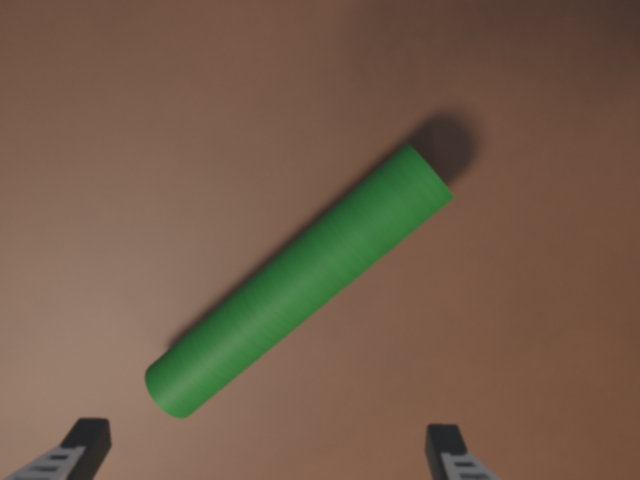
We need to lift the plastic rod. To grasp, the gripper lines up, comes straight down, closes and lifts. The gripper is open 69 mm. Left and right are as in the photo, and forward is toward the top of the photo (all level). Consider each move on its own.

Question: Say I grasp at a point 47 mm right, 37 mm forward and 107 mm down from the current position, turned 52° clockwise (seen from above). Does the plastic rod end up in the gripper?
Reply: Yes.

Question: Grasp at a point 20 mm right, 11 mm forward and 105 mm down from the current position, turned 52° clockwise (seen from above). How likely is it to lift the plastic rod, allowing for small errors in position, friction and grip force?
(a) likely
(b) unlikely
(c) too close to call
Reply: a

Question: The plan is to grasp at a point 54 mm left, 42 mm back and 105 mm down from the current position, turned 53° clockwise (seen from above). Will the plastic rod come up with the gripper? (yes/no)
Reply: yes
